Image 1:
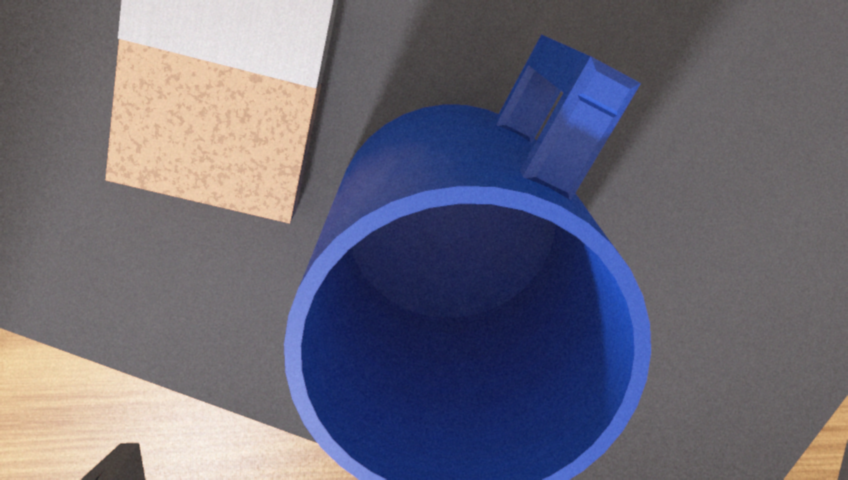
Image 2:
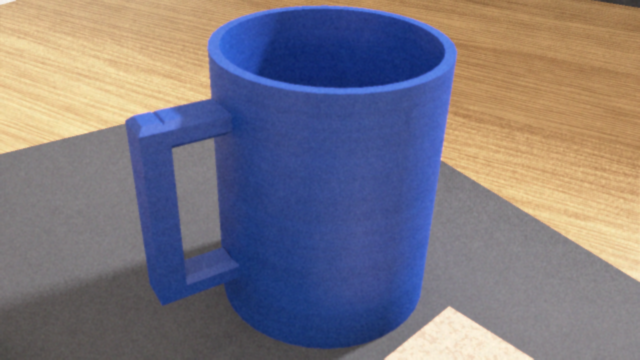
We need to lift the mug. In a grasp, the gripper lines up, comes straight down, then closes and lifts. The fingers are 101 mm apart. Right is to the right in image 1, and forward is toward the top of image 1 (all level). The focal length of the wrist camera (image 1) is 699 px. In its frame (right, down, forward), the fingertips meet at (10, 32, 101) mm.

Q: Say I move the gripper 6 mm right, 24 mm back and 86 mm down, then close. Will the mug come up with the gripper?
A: Yes.
